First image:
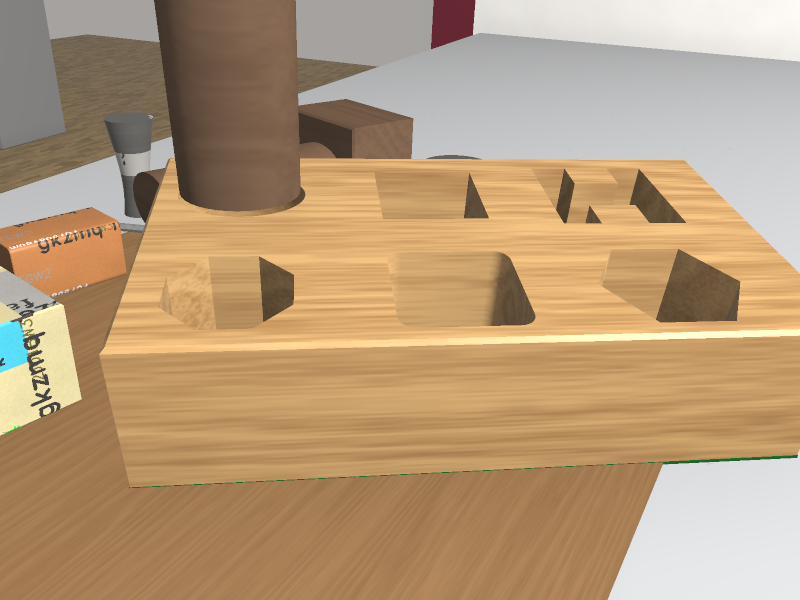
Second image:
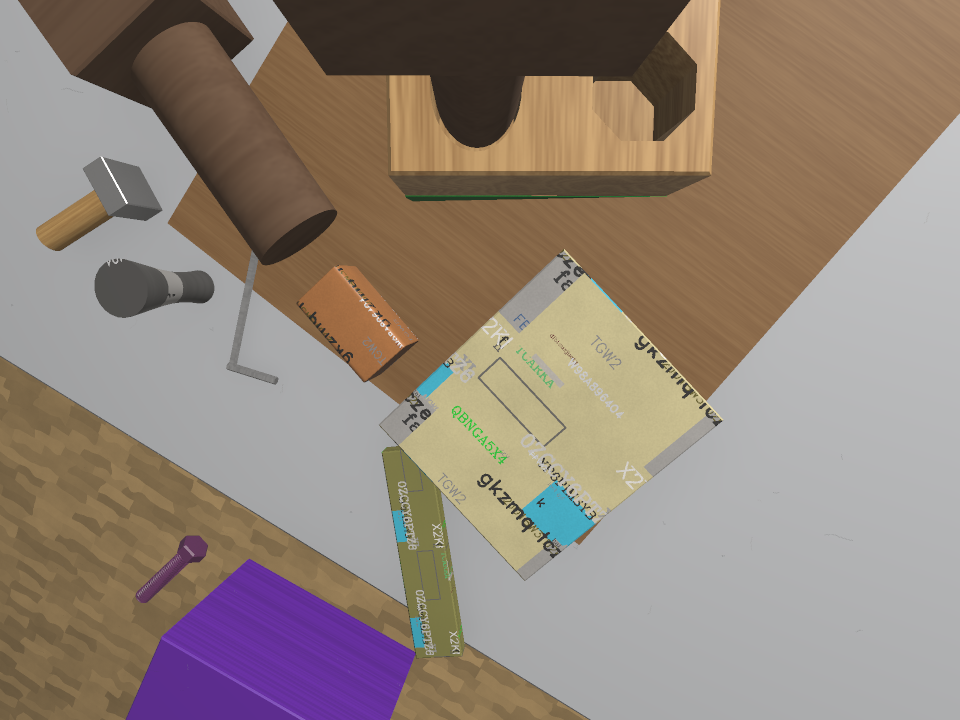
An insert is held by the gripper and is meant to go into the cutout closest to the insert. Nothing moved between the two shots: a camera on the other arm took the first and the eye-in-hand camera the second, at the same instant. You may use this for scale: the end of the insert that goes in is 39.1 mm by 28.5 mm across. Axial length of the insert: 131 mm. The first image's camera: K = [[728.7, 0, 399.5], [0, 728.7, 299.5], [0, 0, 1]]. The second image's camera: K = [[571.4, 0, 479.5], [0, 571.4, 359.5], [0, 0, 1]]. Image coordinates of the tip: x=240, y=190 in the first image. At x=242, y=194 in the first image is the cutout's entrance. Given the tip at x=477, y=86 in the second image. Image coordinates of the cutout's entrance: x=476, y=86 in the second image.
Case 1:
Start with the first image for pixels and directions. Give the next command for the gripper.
It's lined up and straight, so push it straight in.

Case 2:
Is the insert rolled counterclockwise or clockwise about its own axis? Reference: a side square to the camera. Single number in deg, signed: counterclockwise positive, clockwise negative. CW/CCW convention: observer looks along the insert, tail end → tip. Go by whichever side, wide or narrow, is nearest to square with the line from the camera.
-6
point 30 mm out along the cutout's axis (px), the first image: x=235, y=106
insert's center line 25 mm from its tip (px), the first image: x=235, y=117
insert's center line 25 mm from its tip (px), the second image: x=477, y=57
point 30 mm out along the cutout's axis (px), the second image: x=475, y=51
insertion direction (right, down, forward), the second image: [0.00, -0.14, 0.99]
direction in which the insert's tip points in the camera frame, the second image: [-0.01, -0.14, 0.99]
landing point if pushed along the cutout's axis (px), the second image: x=477, y=88
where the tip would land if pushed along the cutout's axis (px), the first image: x=241, y=195

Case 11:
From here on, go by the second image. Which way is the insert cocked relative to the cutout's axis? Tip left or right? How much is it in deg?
0°
